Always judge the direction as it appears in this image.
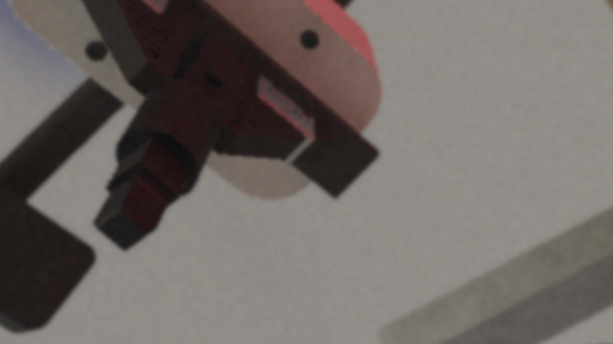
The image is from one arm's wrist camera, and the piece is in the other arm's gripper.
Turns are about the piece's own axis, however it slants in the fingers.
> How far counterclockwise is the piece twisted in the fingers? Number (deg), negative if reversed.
-7

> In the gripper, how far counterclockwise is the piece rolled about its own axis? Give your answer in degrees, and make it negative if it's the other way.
-7
